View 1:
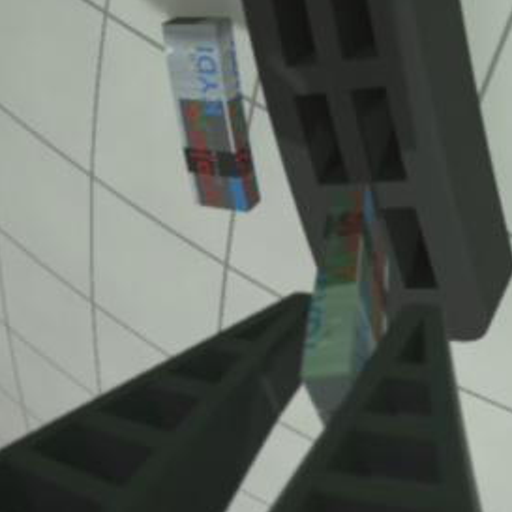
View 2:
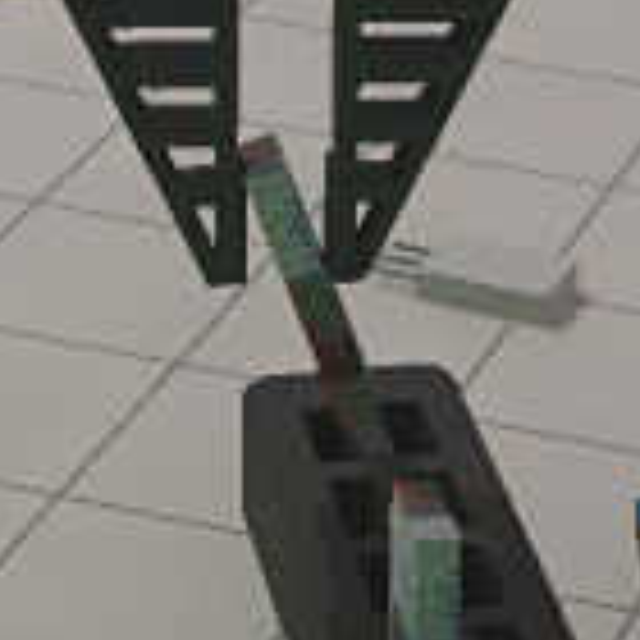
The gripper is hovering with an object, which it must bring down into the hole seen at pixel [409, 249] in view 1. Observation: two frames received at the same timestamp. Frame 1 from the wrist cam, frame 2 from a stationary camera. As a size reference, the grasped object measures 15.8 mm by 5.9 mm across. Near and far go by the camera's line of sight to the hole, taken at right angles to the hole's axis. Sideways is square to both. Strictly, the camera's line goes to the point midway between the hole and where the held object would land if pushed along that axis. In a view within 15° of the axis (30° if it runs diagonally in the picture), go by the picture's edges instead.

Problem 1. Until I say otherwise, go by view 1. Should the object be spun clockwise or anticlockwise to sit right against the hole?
anticlockwise
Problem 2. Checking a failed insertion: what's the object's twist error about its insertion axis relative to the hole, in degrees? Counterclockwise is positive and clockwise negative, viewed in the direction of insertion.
-5°
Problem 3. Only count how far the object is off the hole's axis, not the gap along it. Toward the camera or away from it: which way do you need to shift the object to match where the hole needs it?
Away
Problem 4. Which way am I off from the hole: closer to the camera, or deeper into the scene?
Closer to the camera.
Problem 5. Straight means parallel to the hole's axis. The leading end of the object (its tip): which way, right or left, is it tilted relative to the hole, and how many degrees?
Left, 19°
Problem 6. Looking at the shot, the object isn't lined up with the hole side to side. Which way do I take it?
Right
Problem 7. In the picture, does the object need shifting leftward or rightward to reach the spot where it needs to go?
It needs shifting rightward.
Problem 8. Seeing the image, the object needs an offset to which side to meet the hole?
The right
